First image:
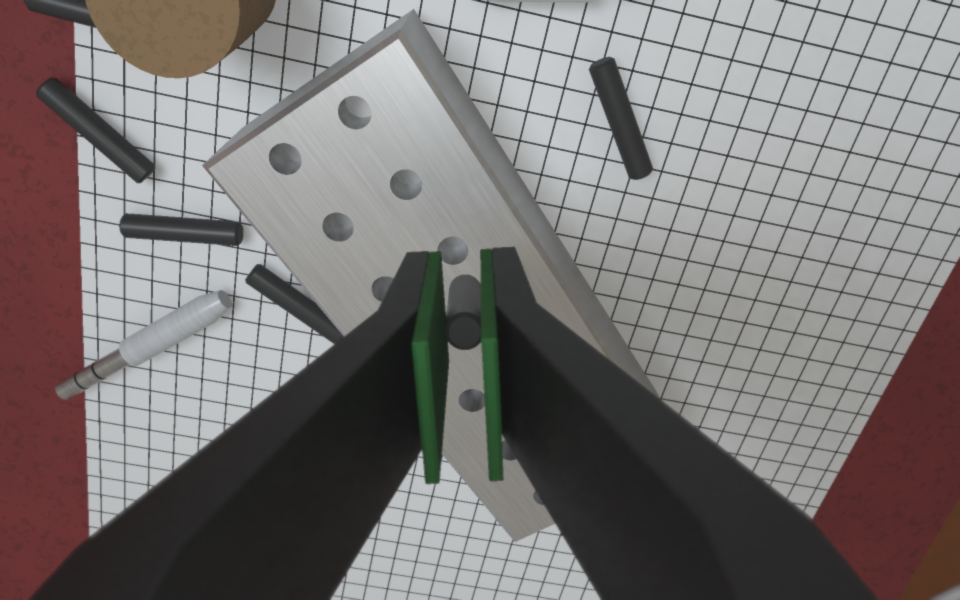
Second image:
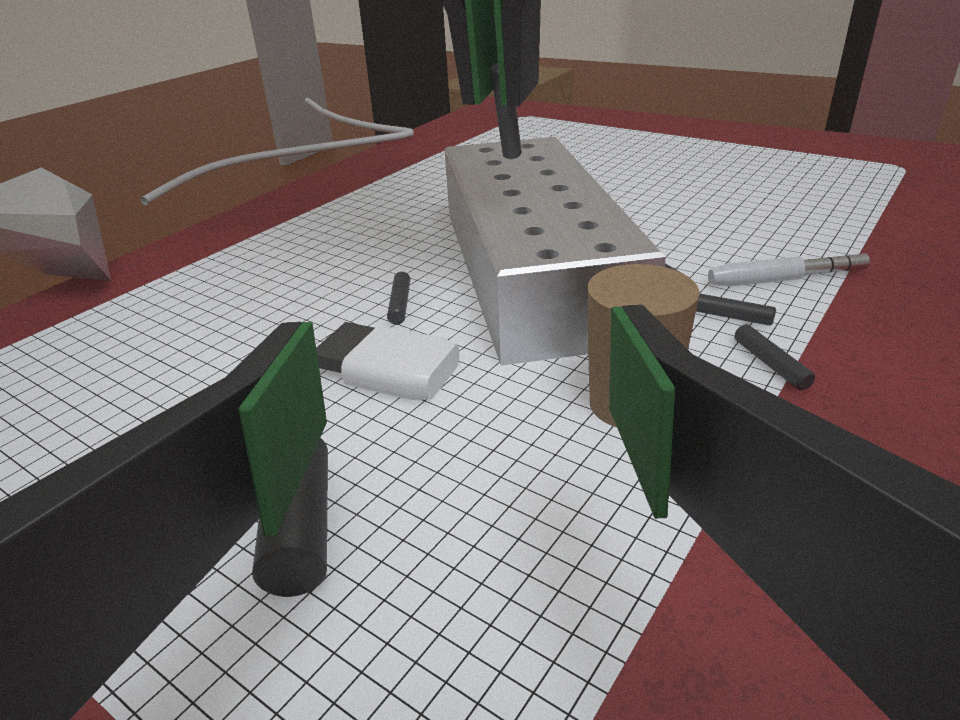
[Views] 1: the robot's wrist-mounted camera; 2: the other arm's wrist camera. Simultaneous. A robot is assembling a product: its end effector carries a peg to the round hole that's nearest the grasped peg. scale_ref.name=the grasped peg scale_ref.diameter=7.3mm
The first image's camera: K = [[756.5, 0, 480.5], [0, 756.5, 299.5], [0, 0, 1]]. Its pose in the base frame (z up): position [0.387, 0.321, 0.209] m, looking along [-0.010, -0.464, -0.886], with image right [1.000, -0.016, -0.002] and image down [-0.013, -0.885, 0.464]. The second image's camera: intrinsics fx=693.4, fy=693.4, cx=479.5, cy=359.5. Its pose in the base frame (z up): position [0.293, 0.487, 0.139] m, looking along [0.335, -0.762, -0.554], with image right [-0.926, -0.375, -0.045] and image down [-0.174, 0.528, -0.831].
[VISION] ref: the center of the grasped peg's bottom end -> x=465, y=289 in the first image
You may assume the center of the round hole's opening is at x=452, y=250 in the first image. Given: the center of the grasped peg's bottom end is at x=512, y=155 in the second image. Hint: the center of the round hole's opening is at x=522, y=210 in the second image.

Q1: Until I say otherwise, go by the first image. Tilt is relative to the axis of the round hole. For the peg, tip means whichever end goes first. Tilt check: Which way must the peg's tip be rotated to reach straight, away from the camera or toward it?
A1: The tip must be rotated 14° toward the camera.
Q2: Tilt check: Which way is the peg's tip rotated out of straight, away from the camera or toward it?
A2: The tip is rotated 14° away from the camera.
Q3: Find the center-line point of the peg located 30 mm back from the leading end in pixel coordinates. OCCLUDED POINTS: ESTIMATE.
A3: x=464, y=326
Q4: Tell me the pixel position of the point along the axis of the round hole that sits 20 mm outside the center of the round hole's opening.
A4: x=449, y=287
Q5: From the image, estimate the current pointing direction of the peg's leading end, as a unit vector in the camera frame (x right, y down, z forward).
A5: [-0.02, -0.24, 0.97]
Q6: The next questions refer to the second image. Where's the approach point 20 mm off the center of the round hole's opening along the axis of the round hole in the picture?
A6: x=521, y=159
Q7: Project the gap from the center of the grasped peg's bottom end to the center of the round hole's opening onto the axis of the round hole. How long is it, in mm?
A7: 21.4 mm
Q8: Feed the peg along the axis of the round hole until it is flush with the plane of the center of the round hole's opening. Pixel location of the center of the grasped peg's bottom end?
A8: x=513, y=209
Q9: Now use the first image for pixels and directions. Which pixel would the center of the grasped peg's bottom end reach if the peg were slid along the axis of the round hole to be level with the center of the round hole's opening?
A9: x=467, y=250
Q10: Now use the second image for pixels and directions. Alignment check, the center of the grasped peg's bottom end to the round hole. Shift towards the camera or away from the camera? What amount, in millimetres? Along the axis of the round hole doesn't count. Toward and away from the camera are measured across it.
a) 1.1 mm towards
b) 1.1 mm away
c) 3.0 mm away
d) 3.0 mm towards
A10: a
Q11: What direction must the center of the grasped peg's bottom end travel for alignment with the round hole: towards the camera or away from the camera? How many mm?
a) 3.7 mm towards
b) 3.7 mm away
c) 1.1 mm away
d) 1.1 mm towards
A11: d
